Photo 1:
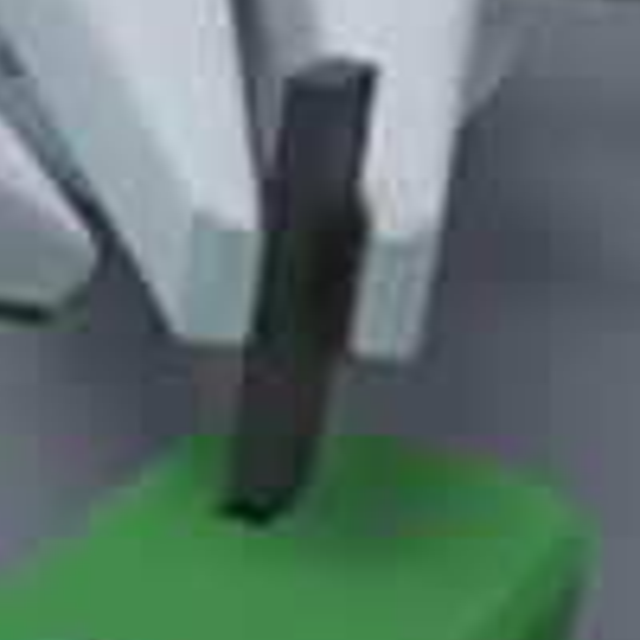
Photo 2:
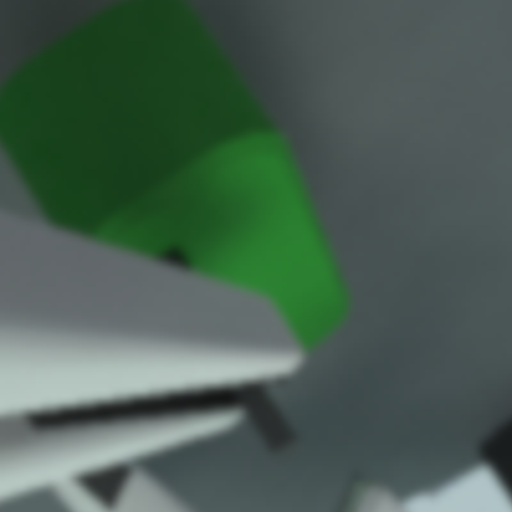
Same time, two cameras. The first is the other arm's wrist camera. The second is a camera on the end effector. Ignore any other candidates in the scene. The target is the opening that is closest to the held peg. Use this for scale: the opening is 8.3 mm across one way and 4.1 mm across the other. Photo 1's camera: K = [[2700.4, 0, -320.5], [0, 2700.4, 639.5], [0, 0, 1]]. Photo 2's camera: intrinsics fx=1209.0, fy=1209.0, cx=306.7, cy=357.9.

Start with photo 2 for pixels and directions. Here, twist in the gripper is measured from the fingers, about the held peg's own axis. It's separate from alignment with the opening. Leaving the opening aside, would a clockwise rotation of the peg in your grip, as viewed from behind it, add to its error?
Yes
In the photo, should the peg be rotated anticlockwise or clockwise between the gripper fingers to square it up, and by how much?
It should be rotated 28° anticlockwise between the fingers.
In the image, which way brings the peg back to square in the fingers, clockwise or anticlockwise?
anticlockwise
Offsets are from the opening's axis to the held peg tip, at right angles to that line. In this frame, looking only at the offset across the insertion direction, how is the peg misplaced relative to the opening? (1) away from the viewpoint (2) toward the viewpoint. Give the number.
2
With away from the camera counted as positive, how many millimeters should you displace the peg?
1.7 mm
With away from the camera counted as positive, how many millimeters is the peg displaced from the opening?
-1.7 mm
